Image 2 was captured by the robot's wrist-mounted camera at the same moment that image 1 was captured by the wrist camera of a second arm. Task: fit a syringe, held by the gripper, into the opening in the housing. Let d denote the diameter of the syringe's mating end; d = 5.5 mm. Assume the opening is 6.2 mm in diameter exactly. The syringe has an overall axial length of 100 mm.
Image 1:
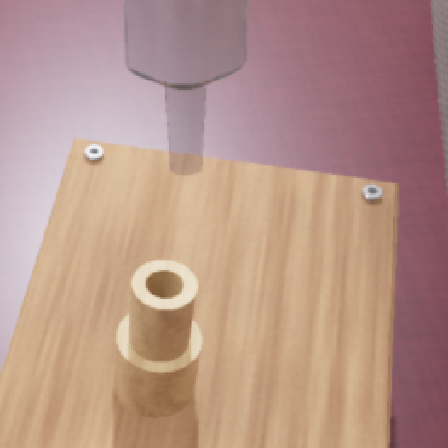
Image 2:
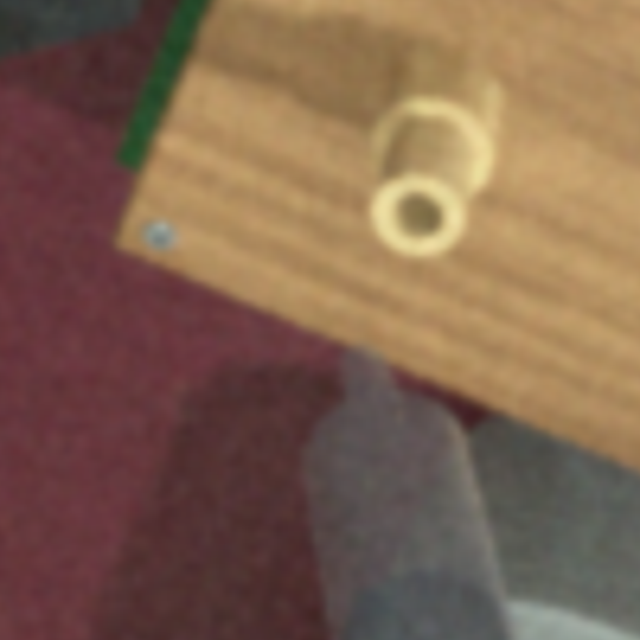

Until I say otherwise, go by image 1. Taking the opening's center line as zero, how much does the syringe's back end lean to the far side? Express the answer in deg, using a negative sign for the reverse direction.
14
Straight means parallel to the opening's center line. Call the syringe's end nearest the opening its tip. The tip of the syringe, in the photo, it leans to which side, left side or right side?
right
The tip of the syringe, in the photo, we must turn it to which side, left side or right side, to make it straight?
left
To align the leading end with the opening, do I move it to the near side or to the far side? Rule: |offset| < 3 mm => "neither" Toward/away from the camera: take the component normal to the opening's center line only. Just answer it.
neither
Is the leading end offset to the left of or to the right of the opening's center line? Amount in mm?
1.3 mm right
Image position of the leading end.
(186, 168)
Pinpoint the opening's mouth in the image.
(164, 284)
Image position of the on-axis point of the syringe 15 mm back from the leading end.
(185, 65)
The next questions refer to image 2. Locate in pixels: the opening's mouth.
(417, 216)
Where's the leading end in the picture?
(362, 360)
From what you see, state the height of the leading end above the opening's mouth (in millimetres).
26.9
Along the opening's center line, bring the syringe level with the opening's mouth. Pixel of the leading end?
(396, 218)
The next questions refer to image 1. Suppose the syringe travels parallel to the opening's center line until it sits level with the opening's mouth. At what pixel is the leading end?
(171, 294)
